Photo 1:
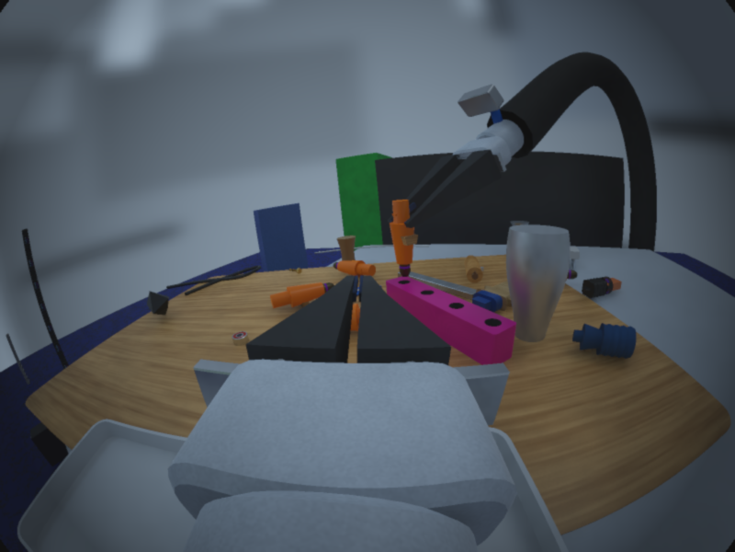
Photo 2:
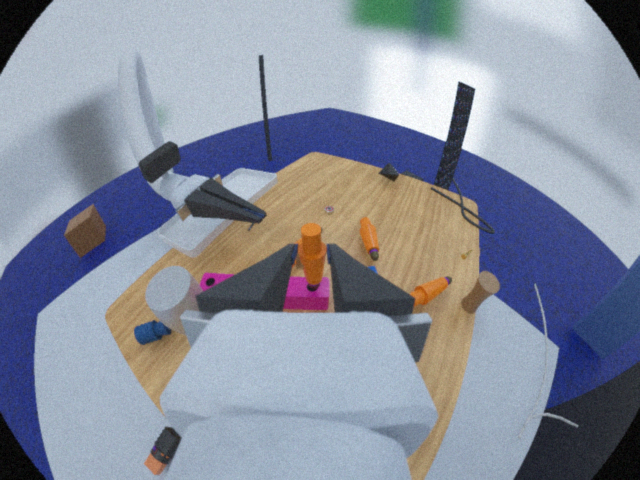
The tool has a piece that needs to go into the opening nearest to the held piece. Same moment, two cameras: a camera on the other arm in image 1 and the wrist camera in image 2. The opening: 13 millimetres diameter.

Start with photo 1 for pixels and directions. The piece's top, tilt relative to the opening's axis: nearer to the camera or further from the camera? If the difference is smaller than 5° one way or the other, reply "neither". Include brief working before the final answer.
If it were straight, the piece would be seen about 73° from end-on
It's seen about 71° from end-on
Its top leans 73 - 71 = 2° nearer to the camera, so its lower end points further from the camera
Answer: neither
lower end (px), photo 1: (405, 275)
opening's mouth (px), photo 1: (404, 282)
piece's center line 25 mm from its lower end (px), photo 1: (403, 252)
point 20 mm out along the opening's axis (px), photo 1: (403, 263)
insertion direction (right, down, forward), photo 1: [0.10, 0.95, 0.29]
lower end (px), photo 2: (314, 286)
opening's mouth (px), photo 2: (312, 286)
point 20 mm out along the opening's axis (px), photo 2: (311, 275)
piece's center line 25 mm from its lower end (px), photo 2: (313, 271)
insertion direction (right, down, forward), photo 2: [0.00, 0.71, 0.70]
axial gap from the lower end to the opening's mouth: 5.4 mm
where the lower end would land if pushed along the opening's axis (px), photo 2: (314, 289)
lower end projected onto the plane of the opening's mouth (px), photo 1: (405, 280)
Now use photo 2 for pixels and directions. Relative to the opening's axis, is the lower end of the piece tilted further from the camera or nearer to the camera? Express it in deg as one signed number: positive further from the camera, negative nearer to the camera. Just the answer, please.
0
